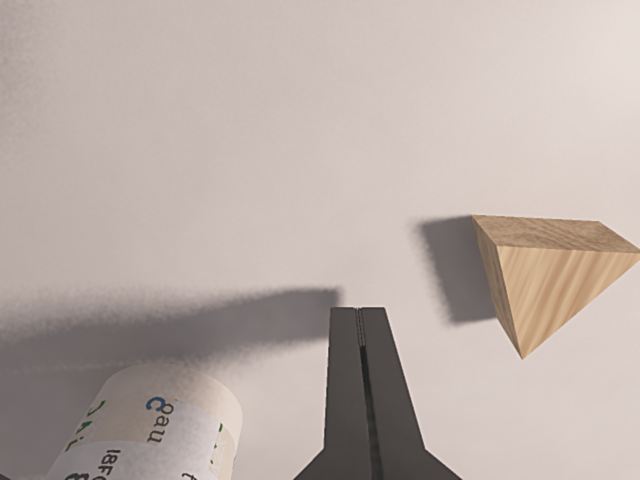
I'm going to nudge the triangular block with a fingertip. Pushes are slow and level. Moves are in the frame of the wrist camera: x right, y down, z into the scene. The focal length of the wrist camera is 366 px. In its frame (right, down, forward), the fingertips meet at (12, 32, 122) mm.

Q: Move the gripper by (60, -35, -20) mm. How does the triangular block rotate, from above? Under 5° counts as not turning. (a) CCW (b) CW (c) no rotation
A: b
